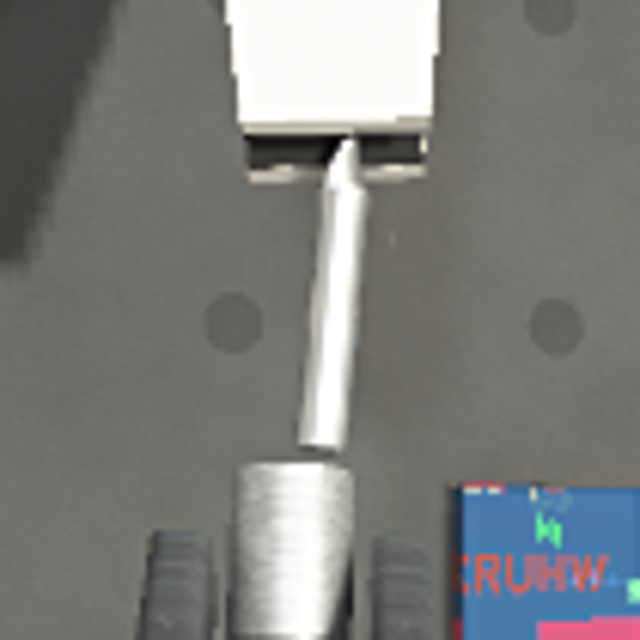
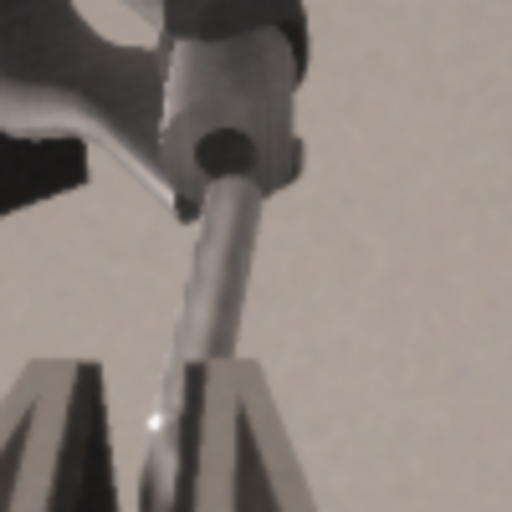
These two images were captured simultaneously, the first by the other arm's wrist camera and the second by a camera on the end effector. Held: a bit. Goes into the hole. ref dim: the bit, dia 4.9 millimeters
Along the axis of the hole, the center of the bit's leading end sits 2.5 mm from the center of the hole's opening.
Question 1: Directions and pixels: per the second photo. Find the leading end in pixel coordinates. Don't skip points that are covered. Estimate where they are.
(235, 195)

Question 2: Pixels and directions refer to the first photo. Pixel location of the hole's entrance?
(293, 476)

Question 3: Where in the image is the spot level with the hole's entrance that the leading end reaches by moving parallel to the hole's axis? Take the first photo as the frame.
(319, 478)

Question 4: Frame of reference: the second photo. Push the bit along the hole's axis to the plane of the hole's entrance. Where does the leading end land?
(236, 178)

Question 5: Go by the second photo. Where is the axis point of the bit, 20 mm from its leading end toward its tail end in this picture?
(198, 367)

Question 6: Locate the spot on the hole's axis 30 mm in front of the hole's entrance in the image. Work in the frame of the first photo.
(302, 184)

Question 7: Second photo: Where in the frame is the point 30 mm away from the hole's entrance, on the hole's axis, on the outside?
(211, 403)

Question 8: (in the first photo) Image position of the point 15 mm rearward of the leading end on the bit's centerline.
(334, 300)

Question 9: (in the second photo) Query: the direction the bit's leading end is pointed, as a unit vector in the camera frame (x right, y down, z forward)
[0.11, -0.74, 0.66]

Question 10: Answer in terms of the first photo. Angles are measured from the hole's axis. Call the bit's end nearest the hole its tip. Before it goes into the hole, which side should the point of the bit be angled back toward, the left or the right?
It should be angled back toward the right.

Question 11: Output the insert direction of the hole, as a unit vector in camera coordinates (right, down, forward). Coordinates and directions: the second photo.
[0.00, -0.70, 0.71]

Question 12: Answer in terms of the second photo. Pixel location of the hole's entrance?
(226, 154)

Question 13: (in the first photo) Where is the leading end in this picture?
(320, 452)

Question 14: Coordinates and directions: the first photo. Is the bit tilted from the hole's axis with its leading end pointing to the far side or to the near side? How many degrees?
far side, 6.5°

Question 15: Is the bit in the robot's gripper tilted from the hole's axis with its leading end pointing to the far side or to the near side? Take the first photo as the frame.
far side

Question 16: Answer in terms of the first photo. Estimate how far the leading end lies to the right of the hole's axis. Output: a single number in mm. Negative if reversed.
2.5
